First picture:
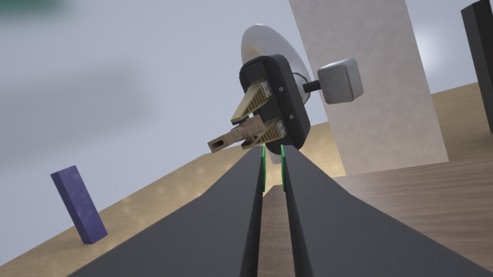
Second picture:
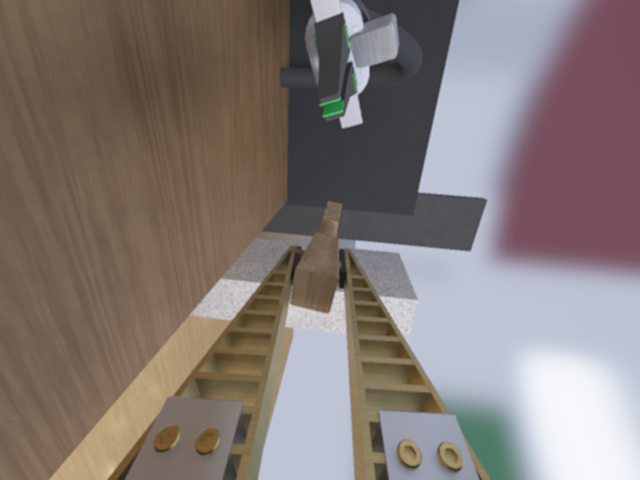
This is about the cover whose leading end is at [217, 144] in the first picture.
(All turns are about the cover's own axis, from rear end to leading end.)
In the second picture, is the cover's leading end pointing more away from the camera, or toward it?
away

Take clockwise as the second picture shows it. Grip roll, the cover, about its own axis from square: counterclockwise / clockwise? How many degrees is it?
7.1 deg clockwise

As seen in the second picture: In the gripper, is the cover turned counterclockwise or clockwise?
clockwise

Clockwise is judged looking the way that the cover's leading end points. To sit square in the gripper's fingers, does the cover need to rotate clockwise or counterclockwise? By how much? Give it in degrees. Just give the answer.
7.1 deg counterclockwise
